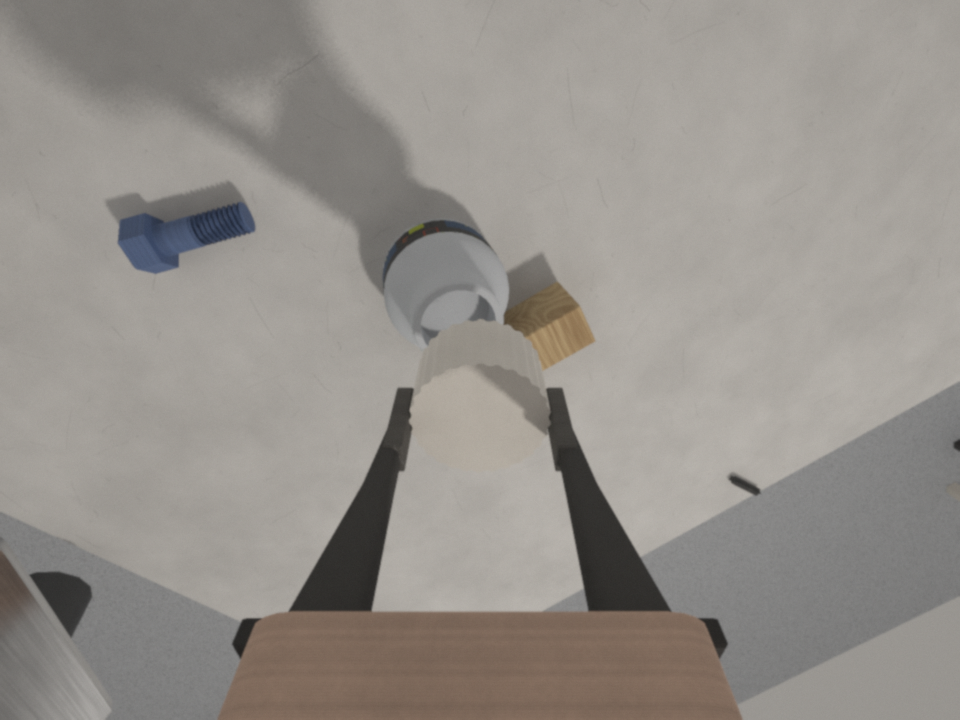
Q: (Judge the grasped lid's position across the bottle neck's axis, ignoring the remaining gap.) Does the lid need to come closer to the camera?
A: Yes.
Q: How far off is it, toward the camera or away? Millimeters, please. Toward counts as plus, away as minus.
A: -1.3 mm
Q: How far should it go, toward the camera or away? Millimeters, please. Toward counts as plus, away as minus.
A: +1.3 mm
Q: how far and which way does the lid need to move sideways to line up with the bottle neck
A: 1.5 mm left
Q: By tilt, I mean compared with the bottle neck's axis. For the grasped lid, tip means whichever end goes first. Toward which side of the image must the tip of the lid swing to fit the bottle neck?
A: Left
